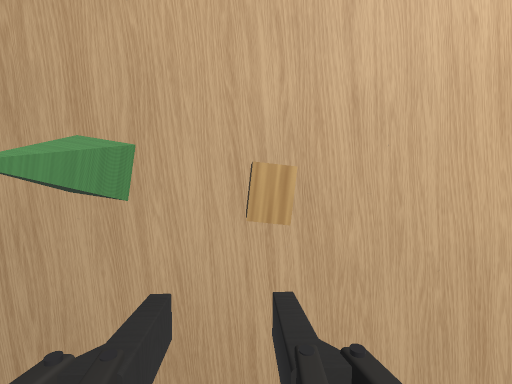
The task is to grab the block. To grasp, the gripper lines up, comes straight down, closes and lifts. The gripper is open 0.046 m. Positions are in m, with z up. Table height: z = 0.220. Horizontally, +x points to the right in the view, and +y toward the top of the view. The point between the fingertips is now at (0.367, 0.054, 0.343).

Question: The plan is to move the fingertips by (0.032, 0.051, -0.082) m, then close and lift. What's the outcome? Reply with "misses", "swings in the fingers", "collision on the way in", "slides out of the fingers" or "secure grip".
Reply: secure grip
